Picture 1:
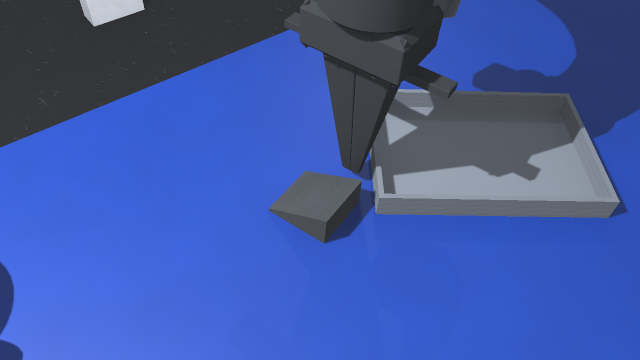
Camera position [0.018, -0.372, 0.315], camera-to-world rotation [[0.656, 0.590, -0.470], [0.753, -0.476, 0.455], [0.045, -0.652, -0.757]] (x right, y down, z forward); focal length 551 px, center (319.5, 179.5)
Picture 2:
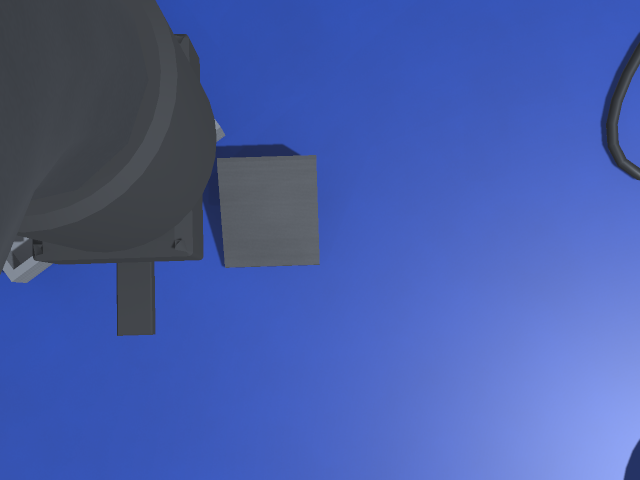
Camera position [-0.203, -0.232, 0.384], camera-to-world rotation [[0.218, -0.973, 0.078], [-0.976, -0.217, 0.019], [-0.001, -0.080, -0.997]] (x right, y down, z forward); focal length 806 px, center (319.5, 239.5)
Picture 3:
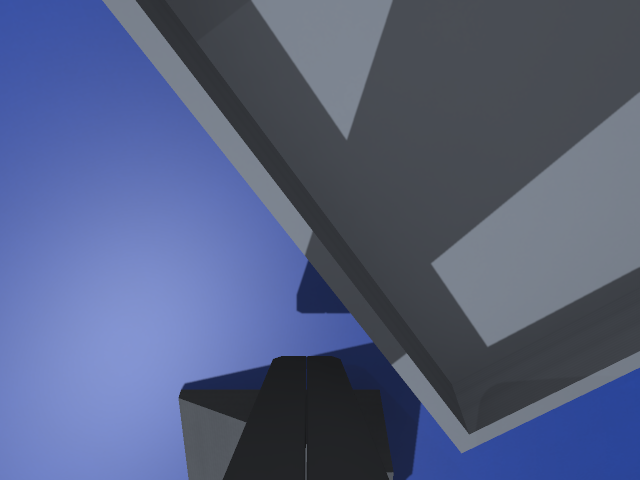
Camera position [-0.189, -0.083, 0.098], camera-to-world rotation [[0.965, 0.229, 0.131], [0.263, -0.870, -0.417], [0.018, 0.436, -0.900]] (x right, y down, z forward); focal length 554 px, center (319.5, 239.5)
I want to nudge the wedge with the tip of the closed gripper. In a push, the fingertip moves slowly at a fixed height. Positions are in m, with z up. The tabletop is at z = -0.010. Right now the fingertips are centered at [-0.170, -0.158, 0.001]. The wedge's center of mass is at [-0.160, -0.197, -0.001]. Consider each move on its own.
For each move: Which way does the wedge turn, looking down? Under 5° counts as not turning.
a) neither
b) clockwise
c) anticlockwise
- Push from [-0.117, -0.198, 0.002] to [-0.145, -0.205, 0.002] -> b
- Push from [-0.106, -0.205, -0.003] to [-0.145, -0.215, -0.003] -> b
